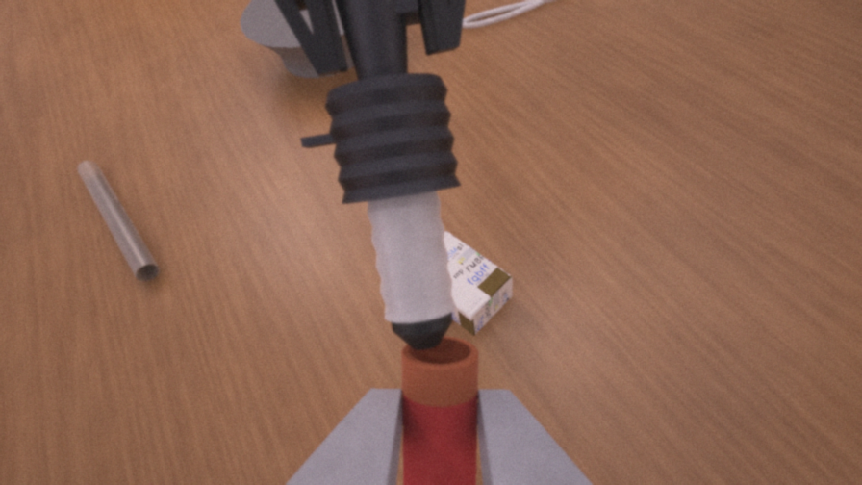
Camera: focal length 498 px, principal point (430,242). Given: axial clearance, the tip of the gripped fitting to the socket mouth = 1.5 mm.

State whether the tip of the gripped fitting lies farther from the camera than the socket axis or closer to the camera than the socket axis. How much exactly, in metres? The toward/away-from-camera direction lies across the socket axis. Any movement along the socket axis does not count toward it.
Closer, 0.0006 m
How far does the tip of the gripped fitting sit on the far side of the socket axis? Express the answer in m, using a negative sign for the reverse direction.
-0.0006
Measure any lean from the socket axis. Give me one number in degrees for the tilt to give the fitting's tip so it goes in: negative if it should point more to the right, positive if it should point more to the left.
+9°
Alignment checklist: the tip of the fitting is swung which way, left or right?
right
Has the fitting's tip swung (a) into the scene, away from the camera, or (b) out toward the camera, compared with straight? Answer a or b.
b
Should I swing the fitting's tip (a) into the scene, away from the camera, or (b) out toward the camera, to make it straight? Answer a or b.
a
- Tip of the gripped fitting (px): (425,344)
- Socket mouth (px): (439,350)
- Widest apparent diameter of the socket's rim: 62 px
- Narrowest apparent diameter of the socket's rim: 26 px
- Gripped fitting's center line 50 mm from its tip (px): (386,95)
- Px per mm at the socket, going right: 4.8
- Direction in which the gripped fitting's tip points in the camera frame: [0.15, 0.98, 0.14]
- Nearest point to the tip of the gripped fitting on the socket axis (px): (440,343)
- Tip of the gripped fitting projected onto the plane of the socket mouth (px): (425,351)
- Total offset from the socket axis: 0.0030 m
